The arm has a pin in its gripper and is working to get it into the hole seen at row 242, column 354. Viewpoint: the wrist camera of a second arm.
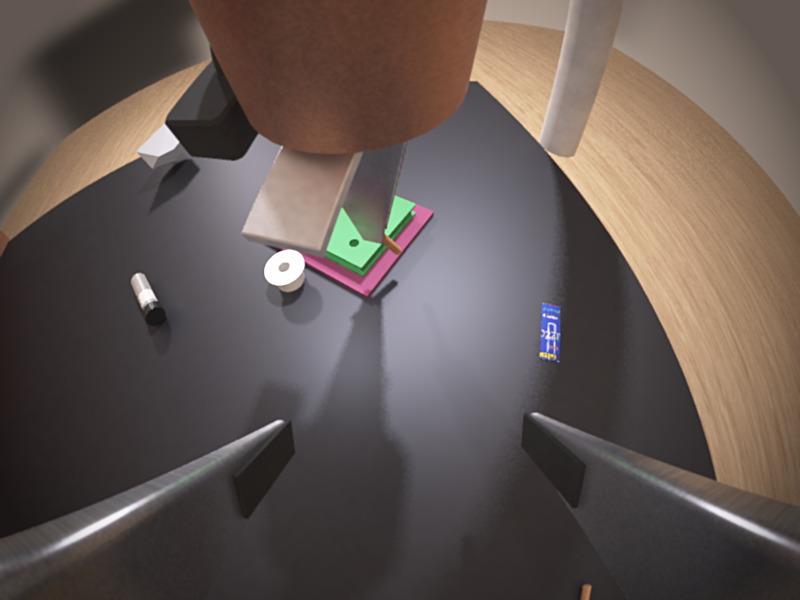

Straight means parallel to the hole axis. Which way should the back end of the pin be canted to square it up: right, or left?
It should be canted right.
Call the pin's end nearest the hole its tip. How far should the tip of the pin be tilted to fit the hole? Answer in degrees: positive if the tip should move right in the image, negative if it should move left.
-28°
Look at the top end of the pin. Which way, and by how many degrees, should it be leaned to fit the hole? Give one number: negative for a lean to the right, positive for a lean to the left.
-28°
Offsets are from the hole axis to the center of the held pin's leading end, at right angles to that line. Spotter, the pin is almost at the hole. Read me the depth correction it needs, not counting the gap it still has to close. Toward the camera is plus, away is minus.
-19.3 mm
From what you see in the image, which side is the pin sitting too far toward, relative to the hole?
The right
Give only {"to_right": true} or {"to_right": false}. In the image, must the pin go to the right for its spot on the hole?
{"to_right": false}
